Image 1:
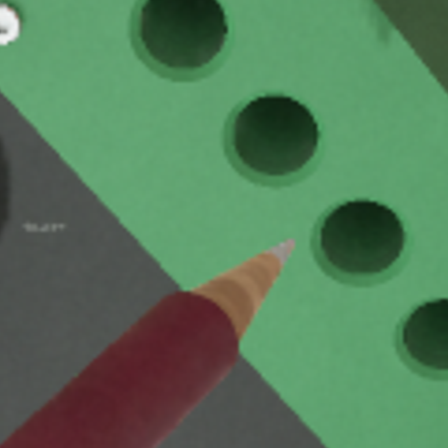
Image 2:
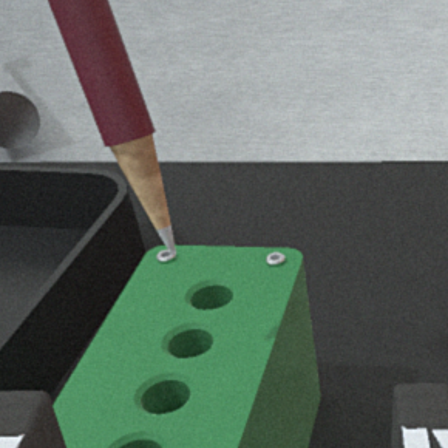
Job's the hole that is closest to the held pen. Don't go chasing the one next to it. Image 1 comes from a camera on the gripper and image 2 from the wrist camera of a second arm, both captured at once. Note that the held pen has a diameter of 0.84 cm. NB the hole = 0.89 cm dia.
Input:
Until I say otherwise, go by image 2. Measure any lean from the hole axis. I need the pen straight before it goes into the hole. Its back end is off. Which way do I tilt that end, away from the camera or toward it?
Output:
Toward the camera.
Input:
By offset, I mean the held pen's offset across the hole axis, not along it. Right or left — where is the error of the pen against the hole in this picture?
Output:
Right
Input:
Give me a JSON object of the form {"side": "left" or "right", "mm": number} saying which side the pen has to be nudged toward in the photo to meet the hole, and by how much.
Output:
{"side": "left", "mm": 1.2}
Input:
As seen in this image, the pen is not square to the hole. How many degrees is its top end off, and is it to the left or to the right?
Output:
6 degrees, to the left
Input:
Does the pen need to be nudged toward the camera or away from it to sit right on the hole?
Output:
Away from it
